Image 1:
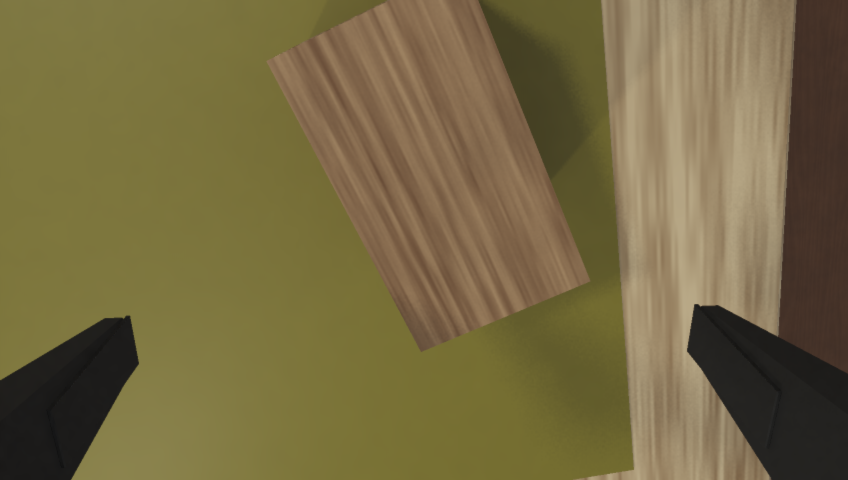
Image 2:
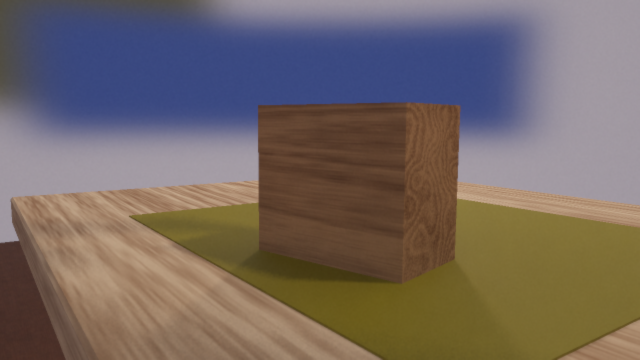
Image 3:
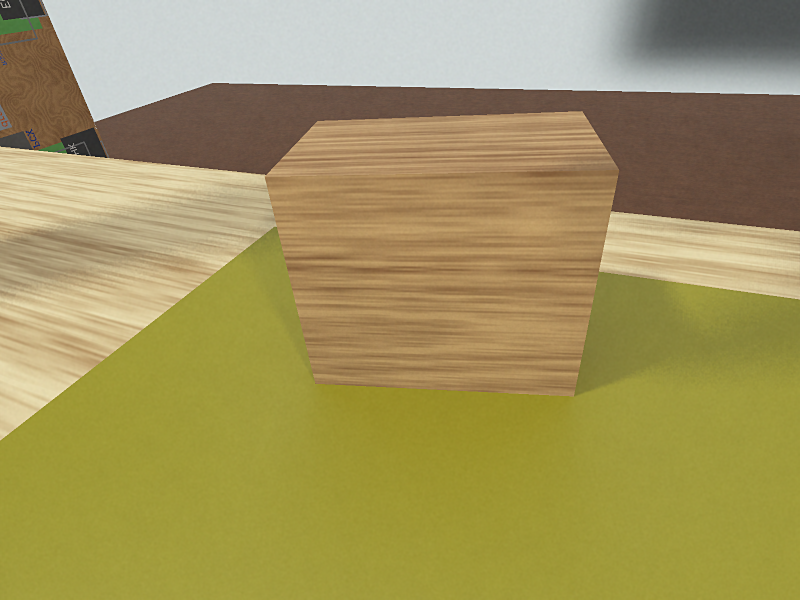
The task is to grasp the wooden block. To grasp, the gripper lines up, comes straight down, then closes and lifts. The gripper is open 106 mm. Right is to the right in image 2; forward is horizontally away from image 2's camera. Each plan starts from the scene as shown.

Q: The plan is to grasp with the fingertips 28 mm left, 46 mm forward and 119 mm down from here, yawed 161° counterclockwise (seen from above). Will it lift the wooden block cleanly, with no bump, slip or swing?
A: No.

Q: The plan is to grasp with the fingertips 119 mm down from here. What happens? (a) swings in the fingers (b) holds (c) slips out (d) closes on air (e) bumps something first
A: b

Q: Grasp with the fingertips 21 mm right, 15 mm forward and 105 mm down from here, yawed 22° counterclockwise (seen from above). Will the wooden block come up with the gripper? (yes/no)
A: no

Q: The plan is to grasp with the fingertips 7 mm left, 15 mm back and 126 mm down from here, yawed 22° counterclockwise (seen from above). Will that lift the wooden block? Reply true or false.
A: true

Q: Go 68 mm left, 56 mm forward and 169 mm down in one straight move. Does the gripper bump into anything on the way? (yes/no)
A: yes

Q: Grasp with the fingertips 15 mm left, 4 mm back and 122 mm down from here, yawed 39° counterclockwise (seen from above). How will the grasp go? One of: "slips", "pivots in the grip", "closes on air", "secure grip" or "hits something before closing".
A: secure grip

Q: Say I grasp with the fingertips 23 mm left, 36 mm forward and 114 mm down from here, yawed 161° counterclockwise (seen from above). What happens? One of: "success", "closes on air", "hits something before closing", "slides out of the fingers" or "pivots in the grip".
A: slides out of the fingers

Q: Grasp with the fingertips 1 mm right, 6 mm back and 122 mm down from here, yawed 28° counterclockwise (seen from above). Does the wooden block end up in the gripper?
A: Yes.

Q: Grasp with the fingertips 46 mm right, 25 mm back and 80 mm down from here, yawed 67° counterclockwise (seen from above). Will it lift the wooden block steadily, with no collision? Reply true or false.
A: false

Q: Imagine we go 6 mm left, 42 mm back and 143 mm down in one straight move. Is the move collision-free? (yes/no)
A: no

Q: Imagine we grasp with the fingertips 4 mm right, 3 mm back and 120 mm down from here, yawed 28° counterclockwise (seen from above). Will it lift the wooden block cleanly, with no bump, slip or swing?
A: Yes.

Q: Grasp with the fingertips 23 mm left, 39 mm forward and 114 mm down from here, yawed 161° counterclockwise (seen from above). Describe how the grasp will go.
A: It slips out as the fingers close.

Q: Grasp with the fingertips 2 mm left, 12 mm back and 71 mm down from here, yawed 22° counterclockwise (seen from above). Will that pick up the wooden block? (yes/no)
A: no

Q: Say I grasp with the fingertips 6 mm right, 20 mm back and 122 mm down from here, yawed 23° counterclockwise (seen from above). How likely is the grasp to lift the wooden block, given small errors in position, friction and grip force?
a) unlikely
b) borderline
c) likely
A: c

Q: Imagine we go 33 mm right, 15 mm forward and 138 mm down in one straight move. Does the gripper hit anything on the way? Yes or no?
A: Yes
